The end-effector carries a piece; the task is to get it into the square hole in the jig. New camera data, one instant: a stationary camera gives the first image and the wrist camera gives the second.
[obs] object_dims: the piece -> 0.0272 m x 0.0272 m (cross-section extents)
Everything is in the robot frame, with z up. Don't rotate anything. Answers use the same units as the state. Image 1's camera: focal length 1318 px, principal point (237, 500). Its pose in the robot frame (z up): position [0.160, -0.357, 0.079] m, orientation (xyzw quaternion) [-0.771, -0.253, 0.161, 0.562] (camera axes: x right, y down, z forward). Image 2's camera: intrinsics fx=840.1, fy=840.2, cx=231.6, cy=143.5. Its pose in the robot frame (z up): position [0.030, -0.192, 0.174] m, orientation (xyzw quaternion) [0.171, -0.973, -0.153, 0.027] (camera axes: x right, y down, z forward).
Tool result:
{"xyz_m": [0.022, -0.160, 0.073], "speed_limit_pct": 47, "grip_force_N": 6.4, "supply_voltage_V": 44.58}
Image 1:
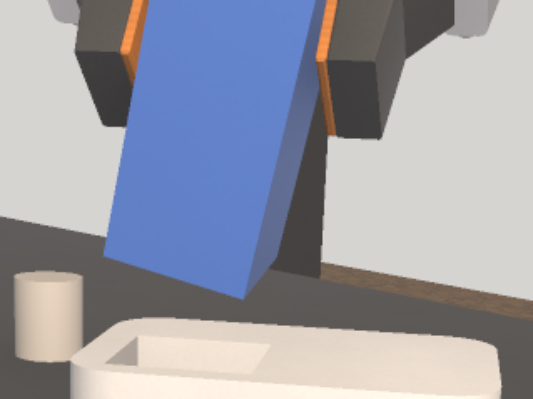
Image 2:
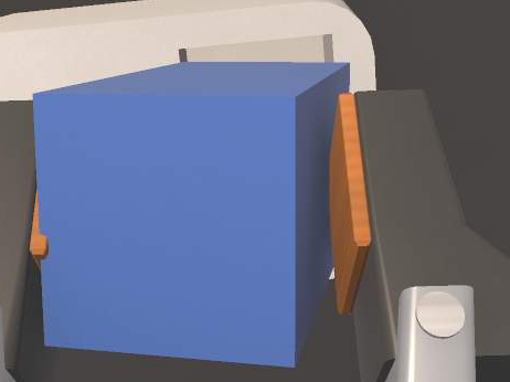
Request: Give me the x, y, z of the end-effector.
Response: [0.022, -0.160, 0.073]

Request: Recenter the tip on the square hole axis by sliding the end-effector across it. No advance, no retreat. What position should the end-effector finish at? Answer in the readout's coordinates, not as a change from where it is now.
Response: [0.022, -0.160, 0.073]
